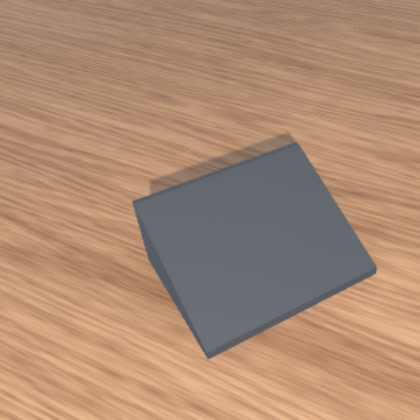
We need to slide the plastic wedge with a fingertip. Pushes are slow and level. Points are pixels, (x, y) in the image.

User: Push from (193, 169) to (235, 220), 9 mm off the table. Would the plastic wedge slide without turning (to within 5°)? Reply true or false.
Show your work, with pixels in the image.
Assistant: In the image, it goes mostly down.
The center of mass is at (249, 235).
The push's line passes through the center of mass.
Pushing down, through the center of mass, slides it with almost no turn.
Answer: true
